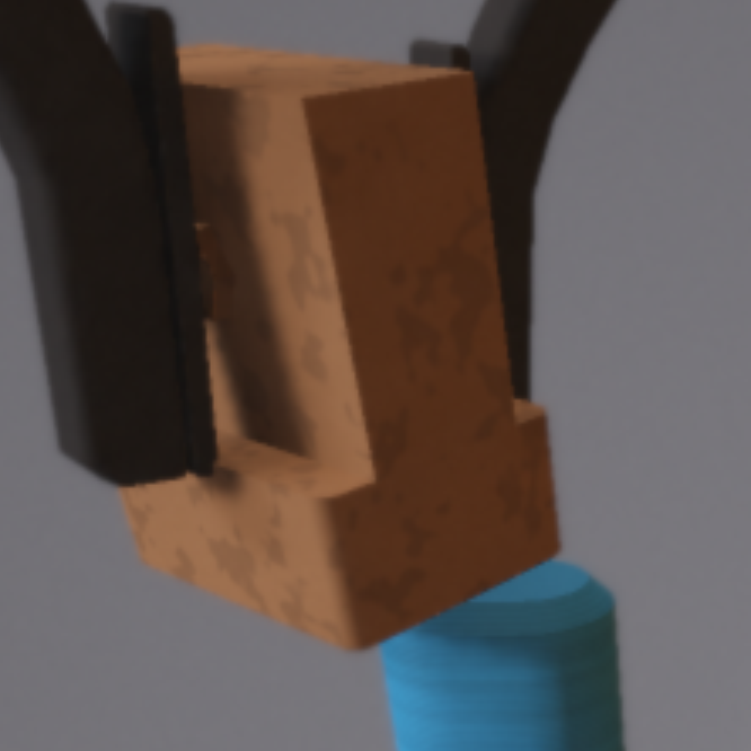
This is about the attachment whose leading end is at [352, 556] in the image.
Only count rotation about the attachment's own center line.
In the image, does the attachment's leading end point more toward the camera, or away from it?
away
